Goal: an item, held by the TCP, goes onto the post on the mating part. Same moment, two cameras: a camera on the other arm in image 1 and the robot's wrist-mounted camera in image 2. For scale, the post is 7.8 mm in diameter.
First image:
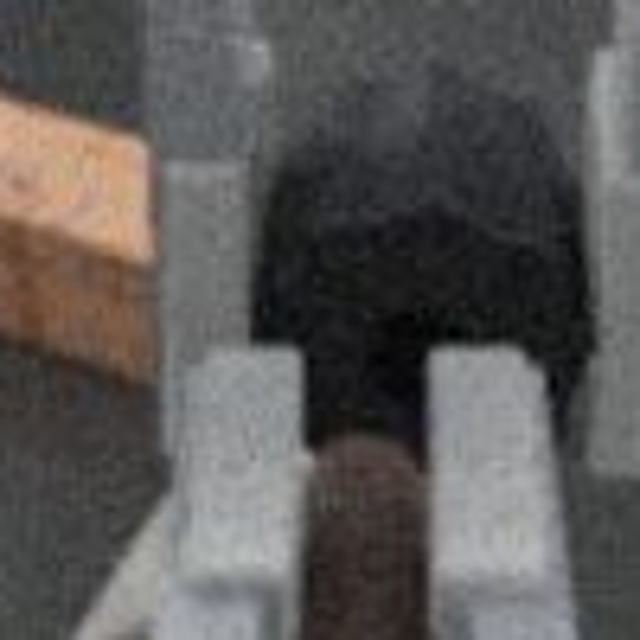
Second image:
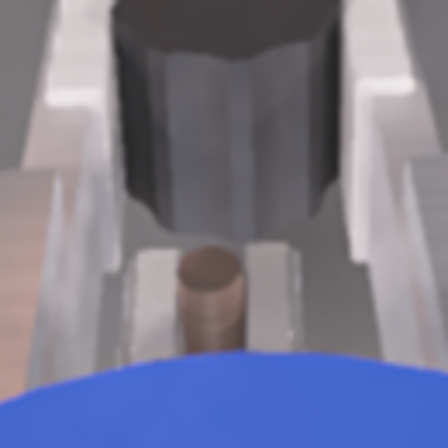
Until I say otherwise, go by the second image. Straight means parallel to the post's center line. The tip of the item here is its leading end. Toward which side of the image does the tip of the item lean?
Left
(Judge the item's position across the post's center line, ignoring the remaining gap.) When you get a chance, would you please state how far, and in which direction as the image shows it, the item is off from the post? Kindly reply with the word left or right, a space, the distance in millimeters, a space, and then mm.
right 3.7 mm
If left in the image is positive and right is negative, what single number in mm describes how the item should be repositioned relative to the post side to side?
+3.7 mm
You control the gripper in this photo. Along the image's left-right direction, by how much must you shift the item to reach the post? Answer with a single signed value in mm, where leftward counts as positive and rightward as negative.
+3.7 mm
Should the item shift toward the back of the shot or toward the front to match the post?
Toward the back
